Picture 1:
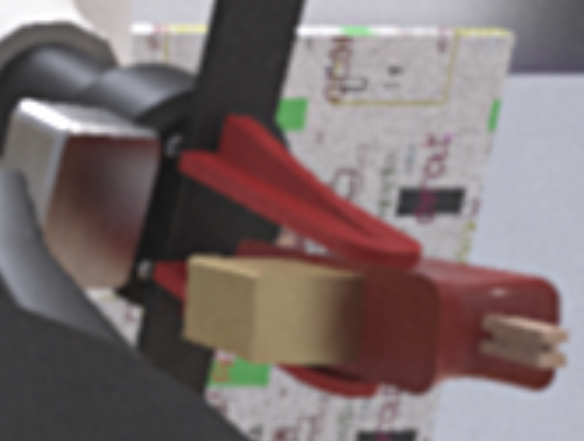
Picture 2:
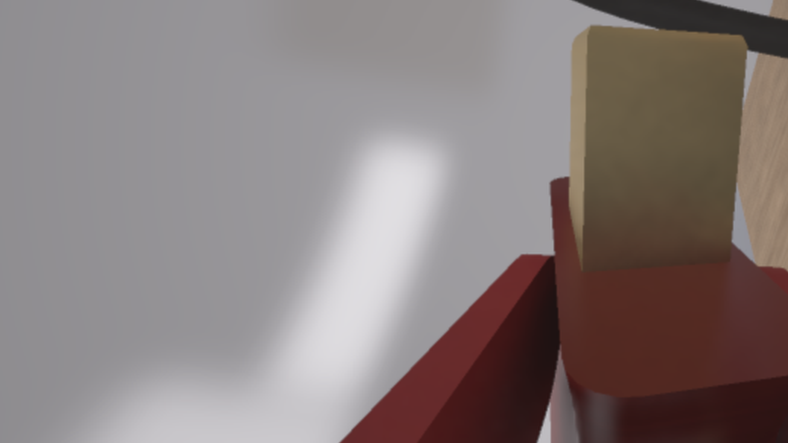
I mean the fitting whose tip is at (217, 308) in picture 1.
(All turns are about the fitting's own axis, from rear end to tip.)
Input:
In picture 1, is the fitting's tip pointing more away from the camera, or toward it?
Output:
Toward

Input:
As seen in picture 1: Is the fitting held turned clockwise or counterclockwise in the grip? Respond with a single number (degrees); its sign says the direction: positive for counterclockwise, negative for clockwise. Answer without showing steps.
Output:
15
